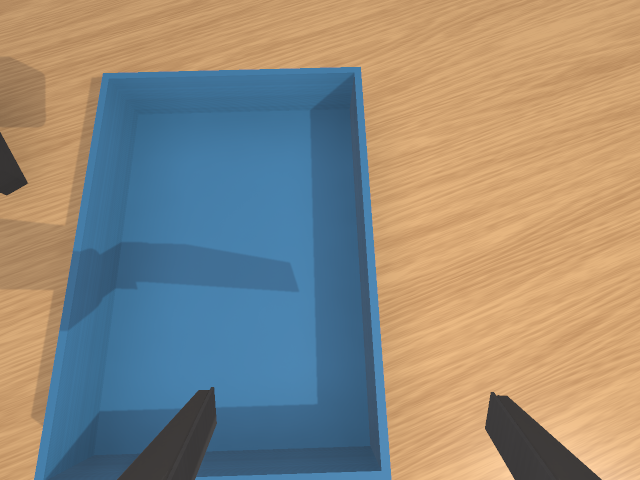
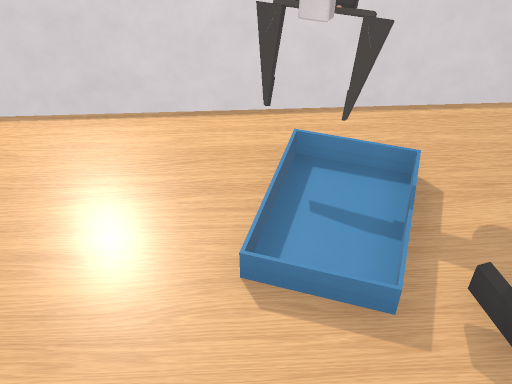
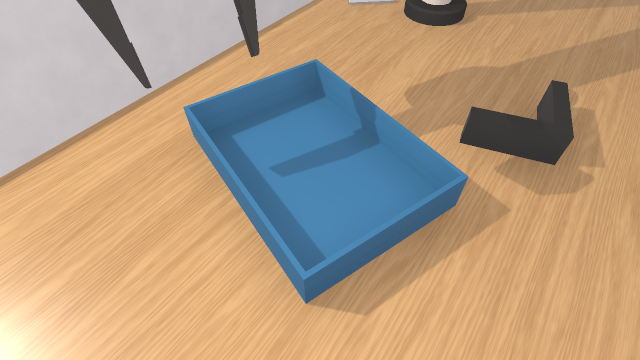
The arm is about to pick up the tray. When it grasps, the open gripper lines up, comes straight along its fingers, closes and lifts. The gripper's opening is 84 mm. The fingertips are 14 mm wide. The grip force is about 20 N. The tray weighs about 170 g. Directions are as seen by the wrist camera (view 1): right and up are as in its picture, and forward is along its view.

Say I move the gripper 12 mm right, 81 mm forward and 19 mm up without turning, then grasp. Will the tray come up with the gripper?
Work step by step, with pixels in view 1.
Open fingertips: [282, 298] and [436, 301]
Their height above the table: 14 mm
Way in: clear.
The fingers overlap it by 30 mm from their tips.
Width at the pads: 4 mm
Once gripped, the pads press on it head-on.
Weight: about 170 g
Center of mass: [236, 255]
The pads can hold that.
Answer: Yes
